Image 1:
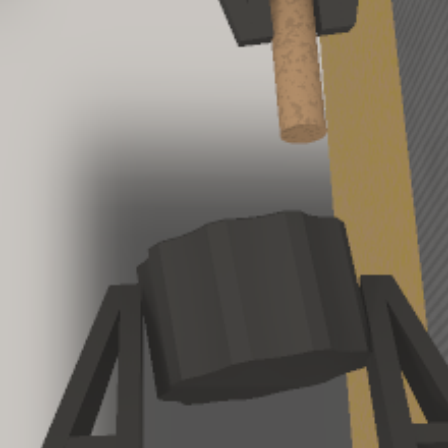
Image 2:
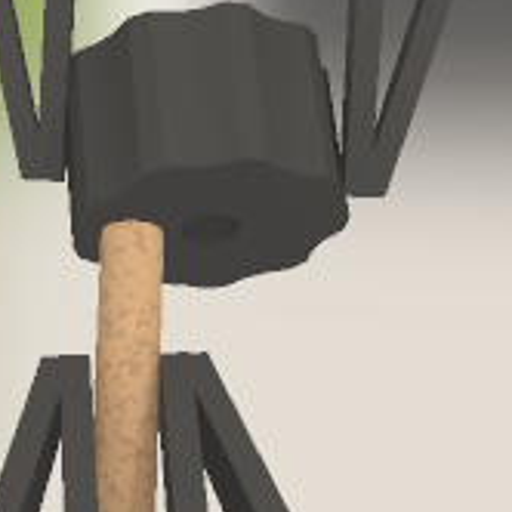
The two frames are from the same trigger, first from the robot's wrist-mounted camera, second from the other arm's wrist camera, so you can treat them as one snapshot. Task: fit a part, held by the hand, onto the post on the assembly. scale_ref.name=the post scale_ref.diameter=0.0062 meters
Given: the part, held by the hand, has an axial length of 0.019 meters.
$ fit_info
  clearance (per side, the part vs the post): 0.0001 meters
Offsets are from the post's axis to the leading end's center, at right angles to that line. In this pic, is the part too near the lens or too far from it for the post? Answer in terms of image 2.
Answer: Too far
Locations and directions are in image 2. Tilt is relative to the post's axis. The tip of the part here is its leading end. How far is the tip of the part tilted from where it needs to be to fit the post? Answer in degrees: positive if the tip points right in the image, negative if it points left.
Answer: +6.6°
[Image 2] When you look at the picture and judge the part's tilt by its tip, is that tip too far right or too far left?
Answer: The tip is too far right.
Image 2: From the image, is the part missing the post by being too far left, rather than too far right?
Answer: No
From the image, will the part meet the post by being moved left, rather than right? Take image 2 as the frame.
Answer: Yes
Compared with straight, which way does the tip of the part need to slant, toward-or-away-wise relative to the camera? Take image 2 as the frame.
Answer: Away from the camera
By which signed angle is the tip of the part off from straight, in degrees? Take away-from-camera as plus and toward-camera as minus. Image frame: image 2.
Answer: -2.6°
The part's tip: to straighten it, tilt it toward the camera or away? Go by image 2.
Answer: Away, by 2.6°.
